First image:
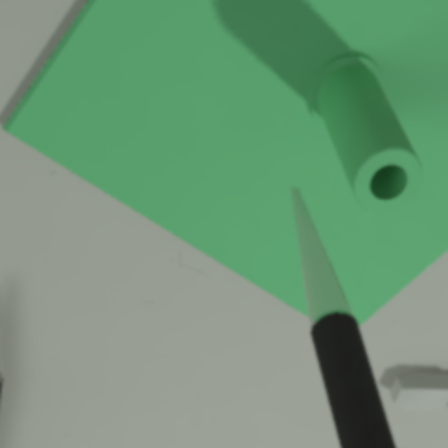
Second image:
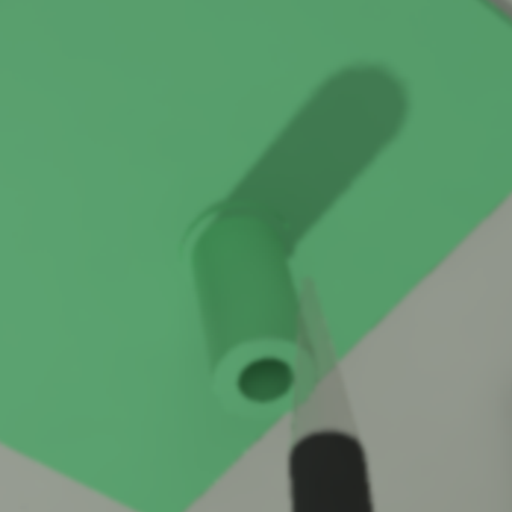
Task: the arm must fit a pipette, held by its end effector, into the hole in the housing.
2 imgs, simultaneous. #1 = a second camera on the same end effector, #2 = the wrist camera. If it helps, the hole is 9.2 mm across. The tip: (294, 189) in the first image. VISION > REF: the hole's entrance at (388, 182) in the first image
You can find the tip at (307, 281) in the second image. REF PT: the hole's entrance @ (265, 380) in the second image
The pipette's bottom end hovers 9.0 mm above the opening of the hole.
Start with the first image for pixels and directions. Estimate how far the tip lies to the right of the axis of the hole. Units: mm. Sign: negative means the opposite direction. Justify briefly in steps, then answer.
Tip at (294, 189), hole at (388, 182)
Gap along the axis ≈ 9.0 mm
Pushed straight in, it lands at (286, 165)
Its miss has a component of 88.5 px to the left
Scale that way ≈ 4.46 px/mm
Offset = 88.5 / 4.46 = 19.8 mm
=> -19.8

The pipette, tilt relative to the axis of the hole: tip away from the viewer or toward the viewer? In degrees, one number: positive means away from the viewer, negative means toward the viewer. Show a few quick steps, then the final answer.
If it were straight, the pipette would be seen about 35° from end-on
It's seen about 41° from end-on
Its back end leans 41 - 35 = 6° away from the viewer, so its tip points toward the viewer
=> -6

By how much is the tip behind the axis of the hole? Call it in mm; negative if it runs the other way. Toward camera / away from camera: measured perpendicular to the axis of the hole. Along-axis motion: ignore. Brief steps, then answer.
The first image: tip at (294, 189), hole at (388, 182)
The second image: tip at (307, 281), hole at (265, 380)
Let g be the gap along the axis, d the offset away from the first image's camera, and s the offset to the right in the first image
s ≈ -19.8 mm
In the first image it looks -7.7 mm out along the axis: 0.6 g + 0.8 d + 0.08 s = -7.7
In the second image it looks 8.9 mm across the axis (right is positive): -0.97 d + 0.26 s = 8.9
Solving: g = 9.1 mm, d = -14.5 mm
=> -14.5

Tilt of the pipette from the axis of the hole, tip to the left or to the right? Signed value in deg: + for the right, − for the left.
+2
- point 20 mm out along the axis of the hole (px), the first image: (413, 236)
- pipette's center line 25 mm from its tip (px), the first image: (319, 276)
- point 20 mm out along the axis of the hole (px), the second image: (284, 461)
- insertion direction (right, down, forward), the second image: [0.00, -0.66, 0.75]
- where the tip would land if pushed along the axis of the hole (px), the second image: (297, 249)
